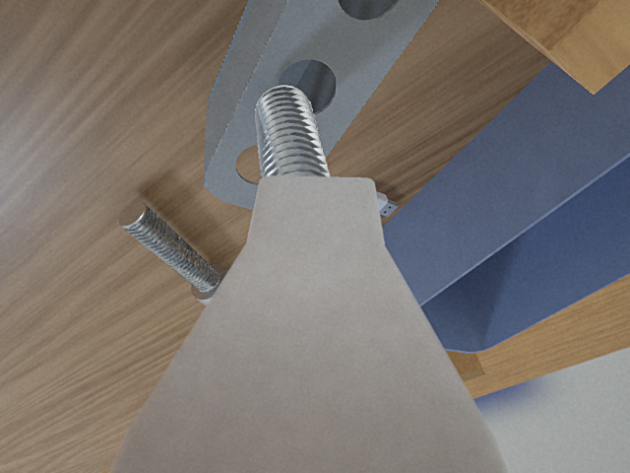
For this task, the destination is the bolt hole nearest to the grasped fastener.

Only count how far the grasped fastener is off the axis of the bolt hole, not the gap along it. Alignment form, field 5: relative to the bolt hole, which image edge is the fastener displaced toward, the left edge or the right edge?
Left edge

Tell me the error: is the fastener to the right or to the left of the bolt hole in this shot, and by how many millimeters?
To the left, 10 millimeters

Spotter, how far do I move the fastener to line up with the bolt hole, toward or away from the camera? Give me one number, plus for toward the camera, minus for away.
+1 mm

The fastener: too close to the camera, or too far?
Too far
